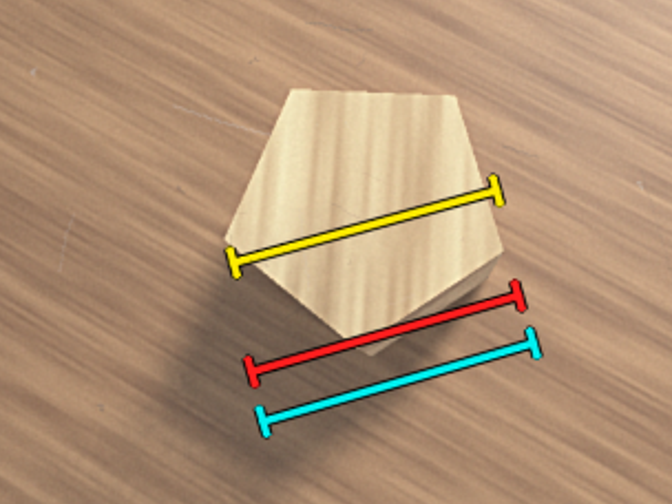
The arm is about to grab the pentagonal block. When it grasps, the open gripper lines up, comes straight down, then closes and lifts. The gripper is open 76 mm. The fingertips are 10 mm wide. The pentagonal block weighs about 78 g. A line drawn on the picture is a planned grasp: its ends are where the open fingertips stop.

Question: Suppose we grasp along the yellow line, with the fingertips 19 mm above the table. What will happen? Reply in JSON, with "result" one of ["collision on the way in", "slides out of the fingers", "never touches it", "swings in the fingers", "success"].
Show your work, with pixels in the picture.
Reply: Open fingertips: [233, 262] and [496, 190]
Way in: clear.
The fingers overlap it by 25 mm from their tips.
Width at the pads: 64 mm
Once gripped, the pads press on it about 5° from head-on.
Weight: about 78 g
Center of mass: [372, 222], 4 mm horizontally from the middle of where it's gripped
The pads can hold that.
Answer: {"result": "success"}
